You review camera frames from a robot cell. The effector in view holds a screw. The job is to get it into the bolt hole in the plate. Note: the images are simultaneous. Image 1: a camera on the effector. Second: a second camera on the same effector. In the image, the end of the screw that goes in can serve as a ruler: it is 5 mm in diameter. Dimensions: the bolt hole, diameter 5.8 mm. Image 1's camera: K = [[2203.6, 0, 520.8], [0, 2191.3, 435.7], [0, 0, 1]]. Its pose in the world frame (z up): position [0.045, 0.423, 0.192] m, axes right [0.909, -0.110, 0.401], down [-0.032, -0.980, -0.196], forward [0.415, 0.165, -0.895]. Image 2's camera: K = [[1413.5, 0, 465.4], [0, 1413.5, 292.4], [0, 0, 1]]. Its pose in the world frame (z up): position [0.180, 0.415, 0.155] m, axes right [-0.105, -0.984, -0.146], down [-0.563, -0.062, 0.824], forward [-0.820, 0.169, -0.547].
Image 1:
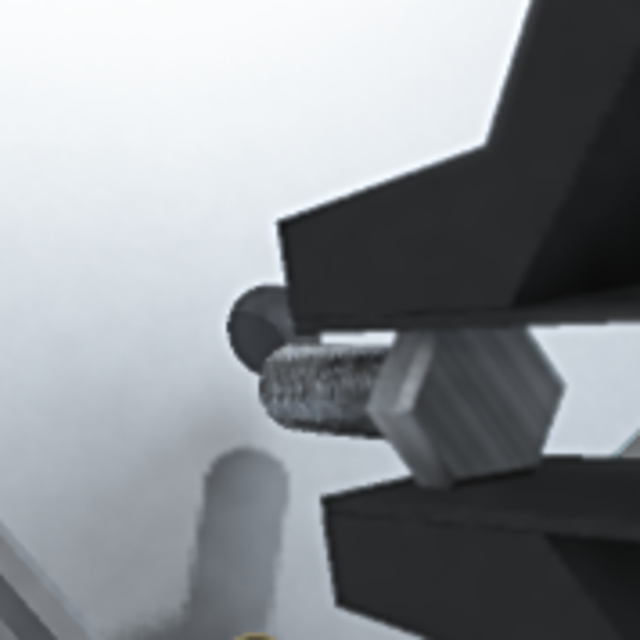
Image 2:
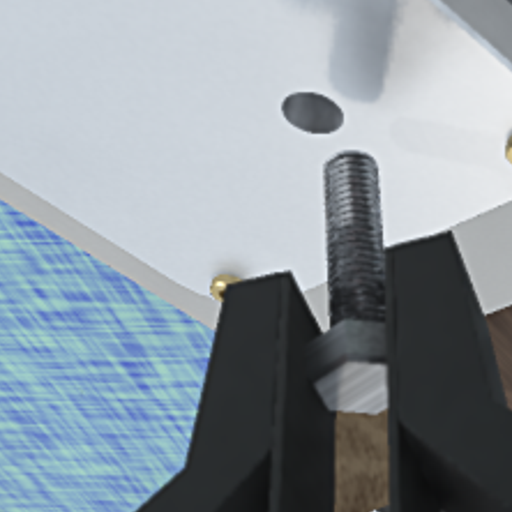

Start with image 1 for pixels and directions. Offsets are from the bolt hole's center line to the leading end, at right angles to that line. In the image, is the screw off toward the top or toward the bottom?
Bottom
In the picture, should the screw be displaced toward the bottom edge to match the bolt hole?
No
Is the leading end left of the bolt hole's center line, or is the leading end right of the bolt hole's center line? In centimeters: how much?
0.03 cm left
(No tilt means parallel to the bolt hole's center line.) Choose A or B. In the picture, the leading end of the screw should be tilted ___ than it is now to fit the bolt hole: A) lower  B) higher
A
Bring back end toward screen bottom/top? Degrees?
Toward screen top, 13°
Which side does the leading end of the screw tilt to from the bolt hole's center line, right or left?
Left
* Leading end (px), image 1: [297, 386]
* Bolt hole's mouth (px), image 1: [275, 331]
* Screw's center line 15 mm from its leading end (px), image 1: [408, 394]
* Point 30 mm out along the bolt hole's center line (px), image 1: [471, 177]
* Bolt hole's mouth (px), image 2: [312, 113]
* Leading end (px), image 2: [350, 167]
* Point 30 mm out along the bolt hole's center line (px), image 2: [235, 397]
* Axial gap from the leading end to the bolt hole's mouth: 0.54 cm
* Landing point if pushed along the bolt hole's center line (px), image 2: [362, 121]
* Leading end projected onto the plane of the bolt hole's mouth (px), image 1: [268, 406]
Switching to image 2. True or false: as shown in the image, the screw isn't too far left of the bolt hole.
True
